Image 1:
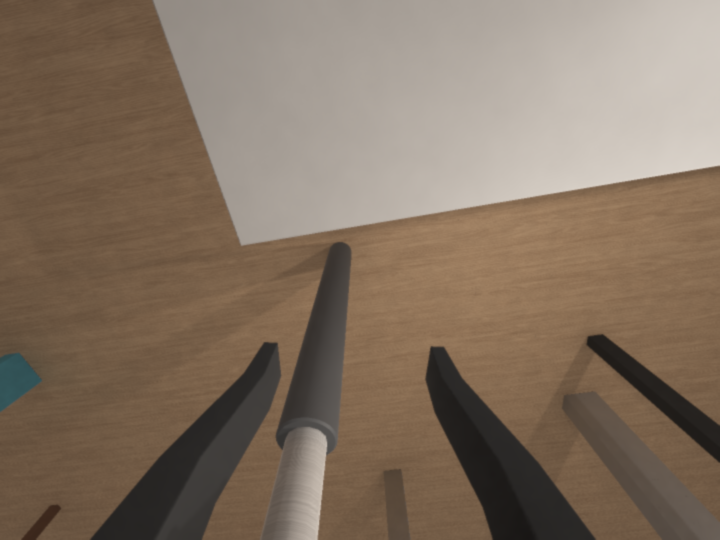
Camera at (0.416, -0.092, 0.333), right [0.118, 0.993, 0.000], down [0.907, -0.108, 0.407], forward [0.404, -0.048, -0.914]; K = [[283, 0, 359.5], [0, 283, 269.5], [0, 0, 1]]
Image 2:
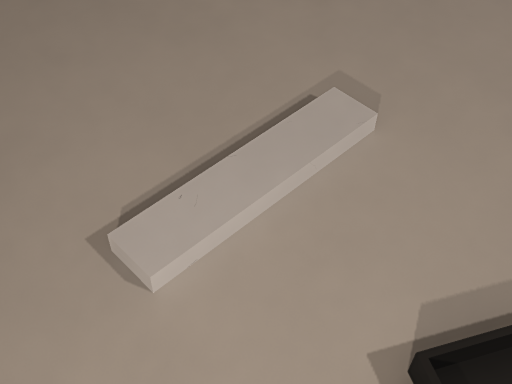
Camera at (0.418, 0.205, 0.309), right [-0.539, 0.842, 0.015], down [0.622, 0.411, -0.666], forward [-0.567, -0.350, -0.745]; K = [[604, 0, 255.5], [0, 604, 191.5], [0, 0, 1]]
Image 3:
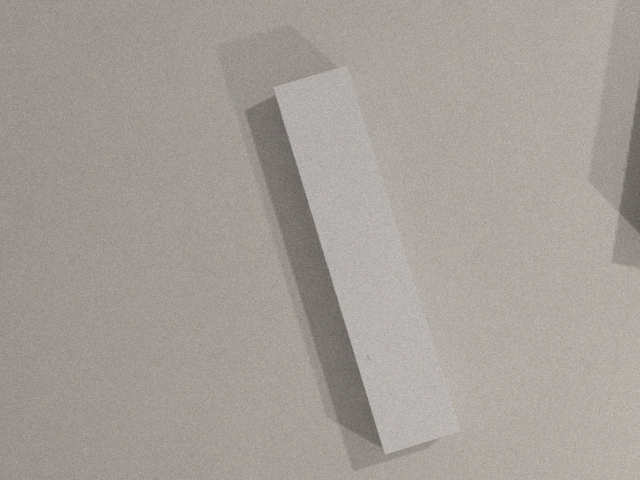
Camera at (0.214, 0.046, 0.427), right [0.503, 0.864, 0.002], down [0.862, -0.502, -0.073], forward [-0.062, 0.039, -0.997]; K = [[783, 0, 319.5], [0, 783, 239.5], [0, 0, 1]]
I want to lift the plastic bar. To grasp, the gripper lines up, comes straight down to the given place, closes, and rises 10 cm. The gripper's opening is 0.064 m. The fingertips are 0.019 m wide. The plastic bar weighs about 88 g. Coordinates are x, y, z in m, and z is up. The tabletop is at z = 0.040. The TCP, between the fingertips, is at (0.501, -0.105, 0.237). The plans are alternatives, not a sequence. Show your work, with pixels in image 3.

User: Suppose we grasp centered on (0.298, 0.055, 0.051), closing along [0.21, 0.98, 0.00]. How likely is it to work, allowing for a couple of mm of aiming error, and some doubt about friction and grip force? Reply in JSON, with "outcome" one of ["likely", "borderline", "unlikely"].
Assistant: Open fingertips: (359, 462) and (487, 419)
Their height above the table: 0.011 m
Way in: clear.
The fingers overlap it by 0.003 m from their tips.
Width at the pads: 0.036 m
Once gripped, the pads press on it head-on.
Weight: about 88 g
Center of mass: (364, 257), 0.088 m horizontally from the middle of where it's gripped
The pads can hold that.
Answer: {"outcome": "likely"}

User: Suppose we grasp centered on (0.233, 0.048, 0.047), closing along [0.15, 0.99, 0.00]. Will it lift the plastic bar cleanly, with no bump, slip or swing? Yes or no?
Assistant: Open fingertips: (279, 353) and (403, 303)
Their height above the table: 0.007 m
Way in: a finger hits the plastic bar at (398, 285).
Answer: No

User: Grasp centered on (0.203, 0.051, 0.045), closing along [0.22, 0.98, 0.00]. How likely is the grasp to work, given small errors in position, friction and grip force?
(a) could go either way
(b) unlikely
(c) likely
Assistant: Open fingertips: (252, 292) and (377, 252)
Their height above the table: 0.005 m
Way in: a finger hits the plastic bar at (373, 233).
Answer: b

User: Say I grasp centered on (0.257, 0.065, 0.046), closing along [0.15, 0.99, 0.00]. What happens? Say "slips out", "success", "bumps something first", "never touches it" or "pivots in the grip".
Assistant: Open fingertips: (335, 380) and (458, 330)
Their height above the table: 0.006 m
Way in: clear.
The fingers overlap it by 0.008 m from their tips.
Width at the pads: 0.038 m
Once gripped, the pads press on it head-on.
Weight: about 88 g
Center of mass: (364, 257), 0.050 m horizontally from the middle of where it's gripped
The pads can hold that.
Answer: success

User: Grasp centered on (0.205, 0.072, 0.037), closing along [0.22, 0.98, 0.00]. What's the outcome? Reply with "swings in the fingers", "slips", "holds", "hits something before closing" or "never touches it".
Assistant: Open fingertips: (292, 274) and (415, 235)
Their height above the table: -0.003 m
Way in: a finger hits the table at (421, 253).
Answer: hits something before closing

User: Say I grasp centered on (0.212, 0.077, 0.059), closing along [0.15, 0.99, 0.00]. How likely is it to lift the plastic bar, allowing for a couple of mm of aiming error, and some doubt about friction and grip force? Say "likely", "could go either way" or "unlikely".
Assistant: Open fingertips: (309, 285) and (436, 235)
Their height above the table: 0.019 m
Way in: clear.
Between the pads: nothing. They close 0.005 m short of it.
Answer: unlikely

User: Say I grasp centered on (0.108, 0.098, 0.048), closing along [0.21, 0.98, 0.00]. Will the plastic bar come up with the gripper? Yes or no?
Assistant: Open fingertips: (239, 76) and (362, 37)
Their height above the table: 0.008 m
Way in: clear.
Between the pads: nothing. They close 0.002 m to the side of it.
Answer: No
